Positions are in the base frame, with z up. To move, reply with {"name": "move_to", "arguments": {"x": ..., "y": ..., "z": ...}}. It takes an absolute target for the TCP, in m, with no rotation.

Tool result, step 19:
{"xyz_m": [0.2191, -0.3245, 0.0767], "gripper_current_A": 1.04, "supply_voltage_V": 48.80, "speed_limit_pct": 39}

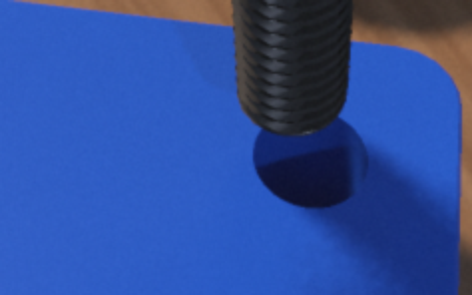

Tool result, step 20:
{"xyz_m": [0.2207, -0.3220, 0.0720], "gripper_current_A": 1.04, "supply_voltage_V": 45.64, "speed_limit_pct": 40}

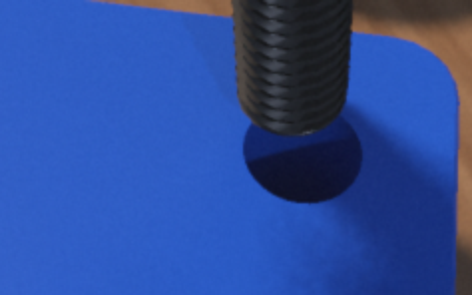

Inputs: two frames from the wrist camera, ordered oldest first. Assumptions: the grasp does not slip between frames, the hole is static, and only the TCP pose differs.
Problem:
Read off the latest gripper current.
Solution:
1.04 A
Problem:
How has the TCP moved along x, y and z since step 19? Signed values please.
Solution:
[0.0016, 0.0025, -0.0047]
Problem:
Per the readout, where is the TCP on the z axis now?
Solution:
0.0720 m
